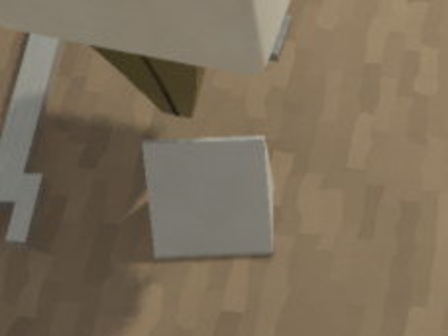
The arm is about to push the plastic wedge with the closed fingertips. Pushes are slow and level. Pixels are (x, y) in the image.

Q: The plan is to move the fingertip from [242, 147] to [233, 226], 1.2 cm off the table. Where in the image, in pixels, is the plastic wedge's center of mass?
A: [211, 195]

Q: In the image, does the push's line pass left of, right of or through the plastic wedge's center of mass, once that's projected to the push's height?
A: Right of it

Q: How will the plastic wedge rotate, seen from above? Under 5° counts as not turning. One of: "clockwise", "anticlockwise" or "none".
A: clockwise
